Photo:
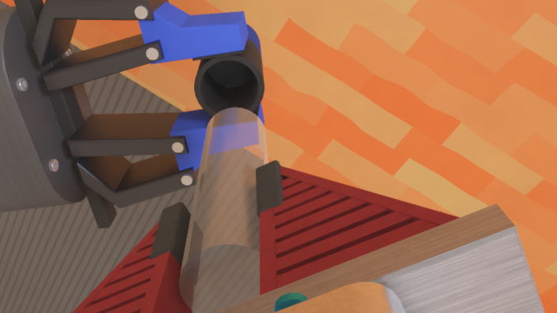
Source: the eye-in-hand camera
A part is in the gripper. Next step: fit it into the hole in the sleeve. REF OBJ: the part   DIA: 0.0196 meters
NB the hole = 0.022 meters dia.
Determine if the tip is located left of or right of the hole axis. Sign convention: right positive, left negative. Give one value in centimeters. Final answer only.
0.34

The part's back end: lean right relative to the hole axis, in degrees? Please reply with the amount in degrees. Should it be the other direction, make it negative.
0.2

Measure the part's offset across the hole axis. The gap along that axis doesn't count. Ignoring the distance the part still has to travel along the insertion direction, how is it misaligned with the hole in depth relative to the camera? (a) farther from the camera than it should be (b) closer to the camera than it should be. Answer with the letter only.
a

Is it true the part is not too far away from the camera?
No

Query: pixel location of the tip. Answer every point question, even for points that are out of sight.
(235, 134)

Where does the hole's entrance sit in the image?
(229, 88)

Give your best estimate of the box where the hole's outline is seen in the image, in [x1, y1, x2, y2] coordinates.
[200, 60, 258, 115]

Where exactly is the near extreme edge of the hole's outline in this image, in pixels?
(231, 60)

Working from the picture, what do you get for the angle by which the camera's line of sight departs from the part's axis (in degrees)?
24.2°

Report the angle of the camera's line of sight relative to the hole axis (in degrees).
19.4°

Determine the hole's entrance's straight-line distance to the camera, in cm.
18.6 cm

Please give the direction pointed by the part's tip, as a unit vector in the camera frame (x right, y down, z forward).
[0.00, -0.39, 0.92]

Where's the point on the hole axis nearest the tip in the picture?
(226, 116)

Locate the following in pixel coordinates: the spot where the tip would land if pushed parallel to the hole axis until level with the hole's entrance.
(237, 103)
